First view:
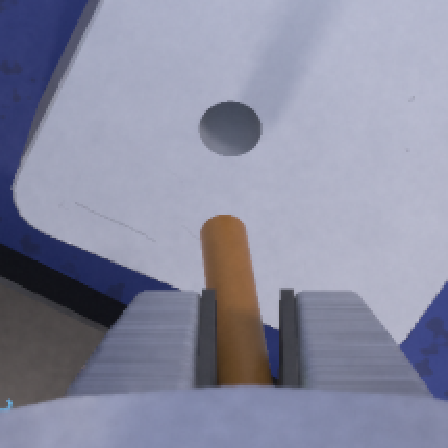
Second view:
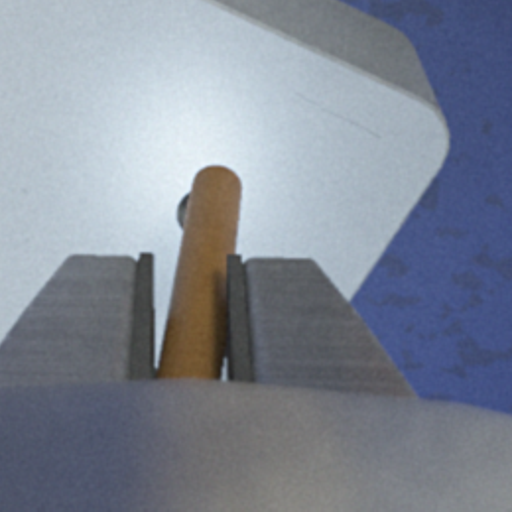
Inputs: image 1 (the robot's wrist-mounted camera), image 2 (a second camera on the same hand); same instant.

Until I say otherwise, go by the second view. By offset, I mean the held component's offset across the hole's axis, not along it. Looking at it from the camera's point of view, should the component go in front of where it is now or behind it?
behind

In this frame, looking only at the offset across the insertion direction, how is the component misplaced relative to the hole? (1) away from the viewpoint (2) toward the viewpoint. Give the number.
2

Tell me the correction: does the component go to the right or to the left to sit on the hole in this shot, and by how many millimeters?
To the left, 1 millimeter

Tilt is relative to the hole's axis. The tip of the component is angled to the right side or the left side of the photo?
It is angled to the right side.

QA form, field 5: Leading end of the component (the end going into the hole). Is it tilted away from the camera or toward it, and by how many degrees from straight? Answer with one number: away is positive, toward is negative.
2.0°

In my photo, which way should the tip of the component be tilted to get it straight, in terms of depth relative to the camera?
Toward the camera
